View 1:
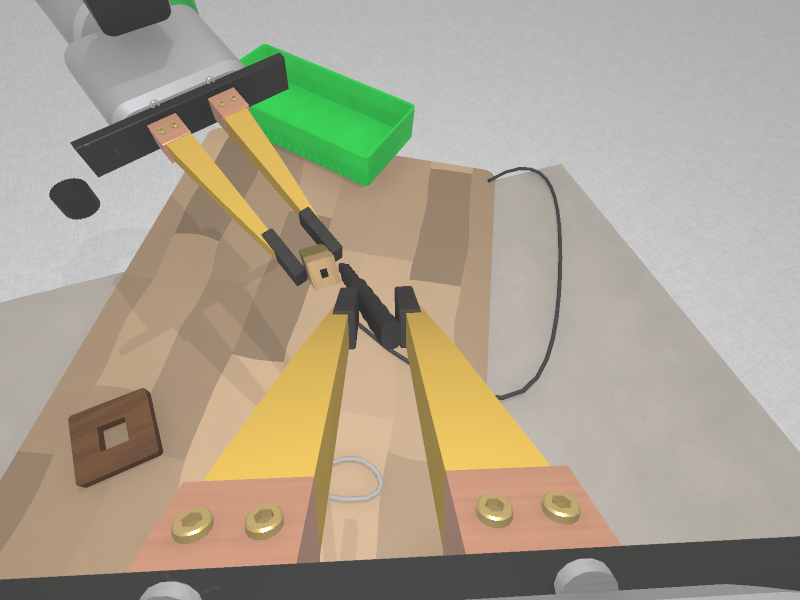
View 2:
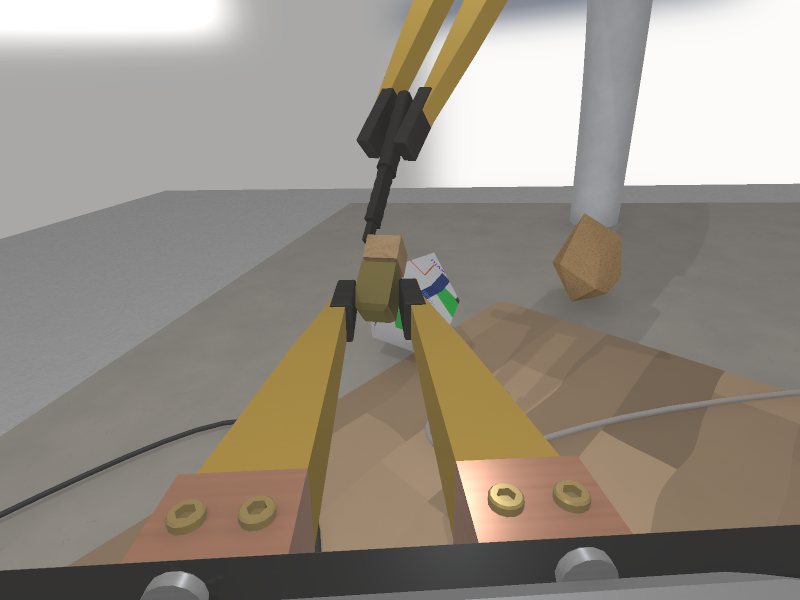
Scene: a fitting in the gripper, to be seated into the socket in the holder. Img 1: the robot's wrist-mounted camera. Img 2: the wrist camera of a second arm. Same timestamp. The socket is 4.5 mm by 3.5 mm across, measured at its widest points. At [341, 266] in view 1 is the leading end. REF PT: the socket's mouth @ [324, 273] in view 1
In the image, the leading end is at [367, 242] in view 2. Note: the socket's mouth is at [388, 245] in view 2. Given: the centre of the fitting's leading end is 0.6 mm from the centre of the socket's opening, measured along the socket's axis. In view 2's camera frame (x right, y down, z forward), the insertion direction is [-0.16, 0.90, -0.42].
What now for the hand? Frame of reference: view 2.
Turn the fitting 11° counterclockwise, as seen from its tail end. Shift the fitting 8.5 mm right and 2.3 mm towards the camera. Then slide it straight in.
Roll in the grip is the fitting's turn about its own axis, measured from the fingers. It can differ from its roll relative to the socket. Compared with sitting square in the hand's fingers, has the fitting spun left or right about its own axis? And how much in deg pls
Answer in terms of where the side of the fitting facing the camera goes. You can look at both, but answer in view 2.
Unclear from this view: probably between 14° left and 16° right. A closer look or another angle would help.
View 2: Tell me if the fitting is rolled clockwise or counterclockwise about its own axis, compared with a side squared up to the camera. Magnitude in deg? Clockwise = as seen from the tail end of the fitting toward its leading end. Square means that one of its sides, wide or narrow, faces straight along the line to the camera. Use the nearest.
Hard to tell from this view: probably between 69° clockwise and 24° clockwise. I'd look again from closer, or from another side.
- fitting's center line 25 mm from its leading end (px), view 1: [352, 282]
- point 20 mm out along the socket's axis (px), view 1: [332, 285]
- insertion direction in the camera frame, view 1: [-0.35, -0.32, 0.88]
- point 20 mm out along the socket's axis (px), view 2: [396, 205]
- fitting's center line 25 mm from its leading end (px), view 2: [380, 193]
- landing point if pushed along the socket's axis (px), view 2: [366, 243]
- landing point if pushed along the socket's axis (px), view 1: [341, 266]
